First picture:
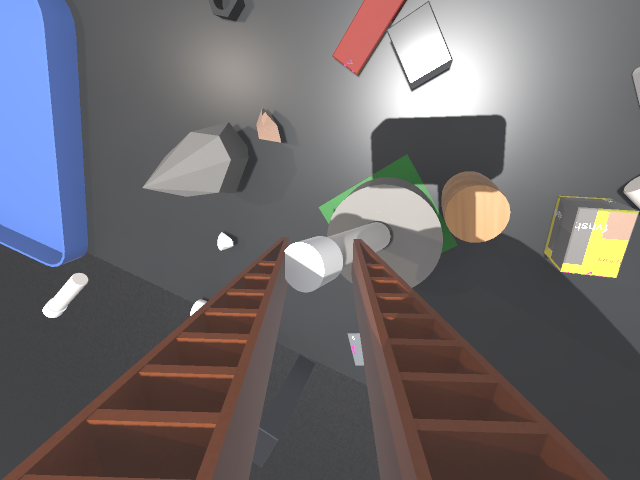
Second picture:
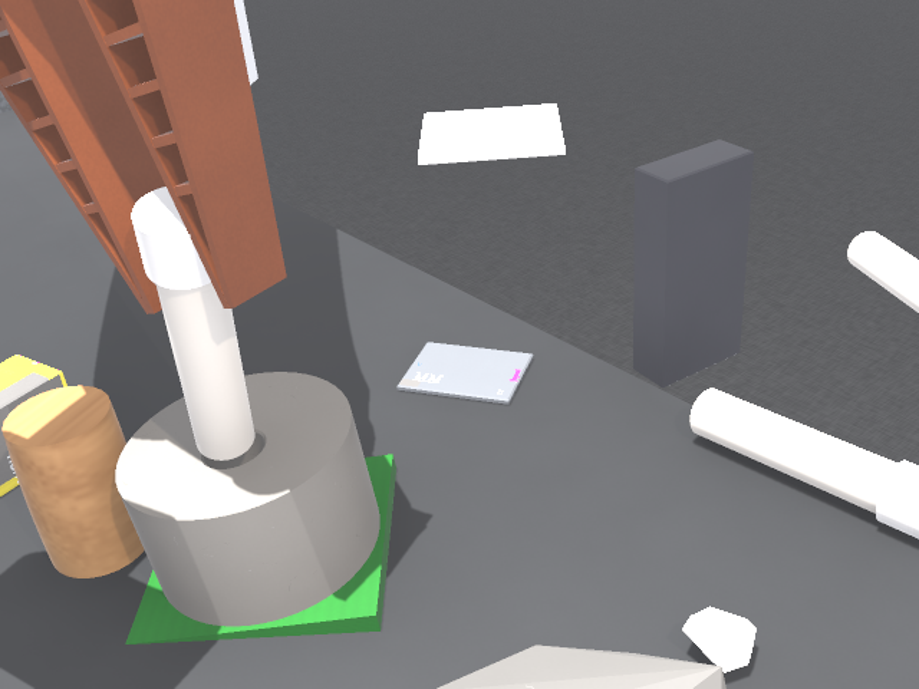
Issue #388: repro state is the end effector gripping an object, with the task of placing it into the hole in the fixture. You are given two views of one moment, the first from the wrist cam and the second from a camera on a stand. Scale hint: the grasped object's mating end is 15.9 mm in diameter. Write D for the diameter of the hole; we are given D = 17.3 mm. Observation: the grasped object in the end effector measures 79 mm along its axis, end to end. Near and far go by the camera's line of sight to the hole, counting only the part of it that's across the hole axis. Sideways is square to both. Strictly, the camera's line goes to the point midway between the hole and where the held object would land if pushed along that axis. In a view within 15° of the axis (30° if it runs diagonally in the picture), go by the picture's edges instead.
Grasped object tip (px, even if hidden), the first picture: x=377, y=235
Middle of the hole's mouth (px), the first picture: x=377, y=236
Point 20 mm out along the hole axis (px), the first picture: x=375, y=246
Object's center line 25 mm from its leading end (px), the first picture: x=360, y=242
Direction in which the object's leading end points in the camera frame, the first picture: [0.50, -0.16, 0.85]
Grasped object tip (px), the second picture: x=226, y=439
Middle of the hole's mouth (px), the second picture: x=233, y=448
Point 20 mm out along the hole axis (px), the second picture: x=212, y=389
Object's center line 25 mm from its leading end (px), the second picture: x=212, y=377
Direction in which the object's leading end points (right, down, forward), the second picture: [-0.02, 0.71, 0.71]
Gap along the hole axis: 4 mm
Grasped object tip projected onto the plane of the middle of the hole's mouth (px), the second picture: x=230, y=451
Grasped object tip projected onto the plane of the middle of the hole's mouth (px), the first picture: x=378, y=233

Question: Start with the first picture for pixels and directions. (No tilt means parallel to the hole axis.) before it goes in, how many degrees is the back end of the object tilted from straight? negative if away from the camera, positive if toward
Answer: +2.5°

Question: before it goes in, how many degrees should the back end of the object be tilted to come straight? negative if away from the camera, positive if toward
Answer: -2.5°

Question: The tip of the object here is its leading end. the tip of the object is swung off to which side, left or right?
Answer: right

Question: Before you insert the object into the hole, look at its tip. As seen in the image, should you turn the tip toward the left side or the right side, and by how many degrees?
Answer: The left side, 17.3 degrees

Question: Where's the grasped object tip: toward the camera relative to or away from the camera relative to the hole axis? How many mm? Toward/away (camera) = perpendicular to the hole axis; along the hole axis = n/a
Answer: 1 mm toward

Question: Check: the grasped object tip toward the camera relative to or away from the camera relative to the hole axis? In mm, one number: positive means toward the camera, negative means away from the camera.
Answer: 1
